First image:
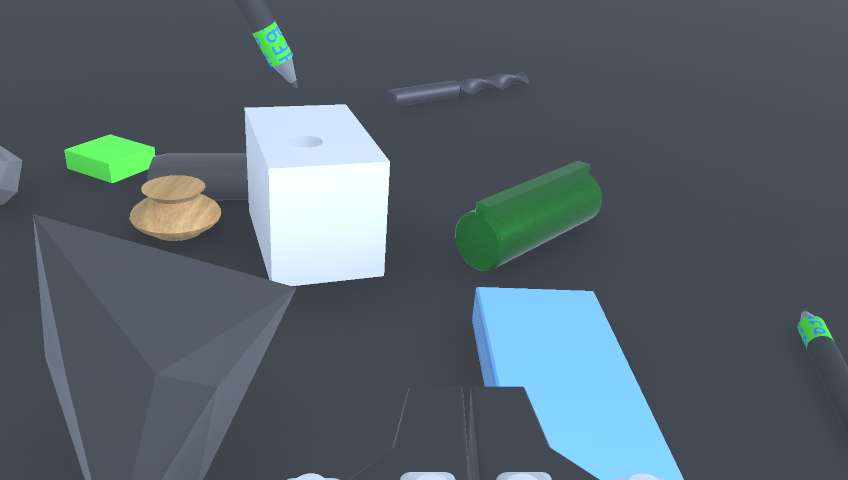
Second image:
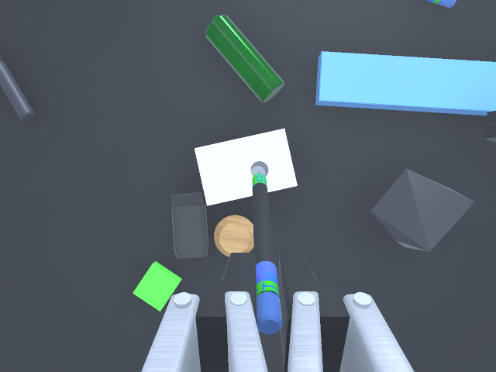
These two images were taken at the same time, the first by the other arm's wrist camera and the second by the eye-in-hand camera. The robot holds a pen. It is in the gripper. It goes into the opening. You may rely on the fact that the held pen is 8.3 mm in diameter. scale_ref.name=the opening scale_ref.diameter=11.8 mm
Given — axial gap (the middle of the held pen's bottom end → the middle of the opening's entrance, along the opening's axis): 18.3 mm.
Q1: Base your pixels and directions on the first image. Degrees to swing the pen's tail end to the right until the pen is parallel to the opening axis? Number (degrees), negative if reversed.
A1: 27.7

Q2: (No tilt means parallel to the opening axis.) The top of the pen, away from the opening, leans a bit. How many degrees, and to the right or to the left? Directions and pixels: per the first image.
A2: 27.7° to the left

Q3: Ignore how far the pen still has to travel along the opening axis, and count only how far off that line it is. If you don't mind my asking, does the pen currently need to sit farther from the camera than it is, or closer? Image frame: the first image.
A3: closer

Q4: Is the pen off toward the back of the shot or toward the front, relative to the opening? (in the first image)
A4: Toward the back
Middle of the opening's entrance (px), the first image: [305, 141]
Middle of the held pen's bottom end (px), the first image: [296, 88]
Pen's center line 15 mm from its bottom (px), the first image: [274, 46]
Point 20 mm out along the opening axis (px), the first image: [305, 84]
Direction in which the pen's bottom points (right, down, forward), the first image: [0.40, 0.79, 0.47]
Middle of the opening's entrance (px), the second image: [259, 170]
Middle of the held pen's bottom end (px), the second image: [258, 172]
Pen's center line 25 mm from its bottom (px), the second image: [260, 191]
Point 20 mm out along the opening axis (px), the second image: [260, 167]
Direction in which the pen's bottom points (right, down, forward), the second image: [0.00, -0.45, 0.89]
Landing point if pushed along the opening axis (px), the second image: [257, 174]
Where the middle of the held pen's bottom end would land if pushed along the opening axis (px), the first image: [297, 140]
